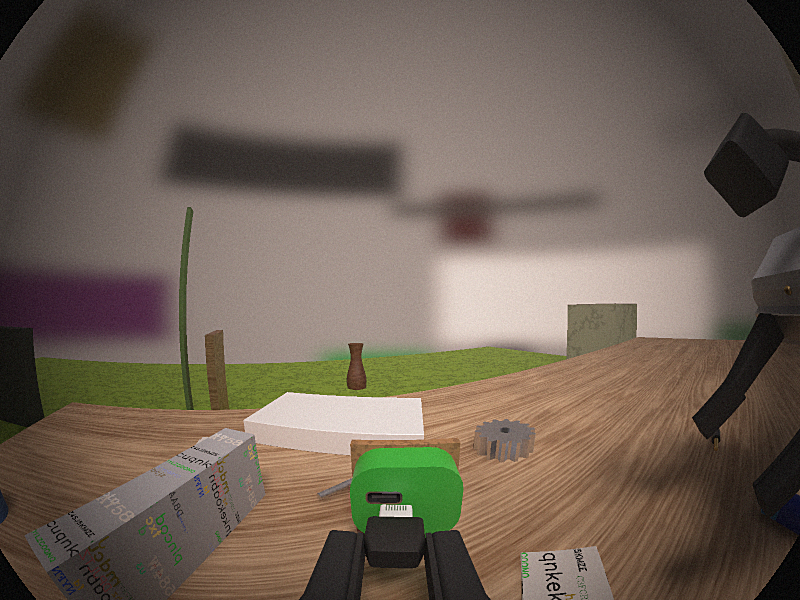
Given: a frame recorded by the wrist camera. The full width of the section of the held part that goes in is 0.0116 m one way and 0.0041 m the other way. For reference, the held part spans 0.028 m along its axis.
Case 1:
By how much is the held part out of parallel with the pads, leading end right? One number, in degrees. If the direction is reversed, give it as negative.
2
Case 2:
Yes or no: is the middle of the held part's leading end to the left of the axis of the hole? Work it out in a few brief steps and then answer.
Leading end at (396, 508), hole at (383, 498)
Gap along the axis ≈ 4.4 mm
Pushed straight in, it lands at (396, 501)
Its miss has a component of 12.3 px right
Scale that way ≈ 2.65 px/mm
Offset = 12.3 / 2.65 = 4.6 mm
=> no
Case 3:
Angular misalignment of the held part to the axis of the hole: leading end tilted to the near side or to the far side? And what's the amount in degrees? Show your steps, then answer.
If it were straight, the held part would be seen about 39° from end-on
It's seen about 36° from end-on
Its back end leans 39 - 36 = 3° to the near side, so its leading end points to the far side
=> 3° to the far side
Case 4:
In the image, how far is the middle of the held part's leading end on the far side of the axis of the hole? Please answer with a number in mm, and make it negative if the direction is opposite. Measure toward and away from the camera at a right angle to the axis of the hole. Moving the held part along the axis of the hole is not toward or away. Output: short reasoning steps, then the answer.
Leading end at (396, 508), hole at (383, 498)
Gap along the axis ≈ 4.4 mm
Pushed straight in, it lands at (396, 501)
Its miss has a component of 3.7 px to the far side
Scale that way ≈ 1.95 px/mm
Offset = 3.7 / 1.95 = 1.9 mm
=> 1.9
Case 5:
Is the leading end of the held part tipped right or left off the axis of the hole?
right
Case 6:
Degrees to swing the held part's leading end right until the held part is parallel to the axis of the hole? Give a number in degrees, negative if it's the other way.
-2
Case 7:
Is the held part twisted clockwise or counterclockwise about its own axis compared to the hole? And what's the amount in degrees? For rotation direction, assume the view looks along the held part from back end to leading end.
0°
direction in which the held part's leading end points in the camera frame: [0.03, 0.07, 1.00]
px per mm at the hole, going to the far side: 2.0
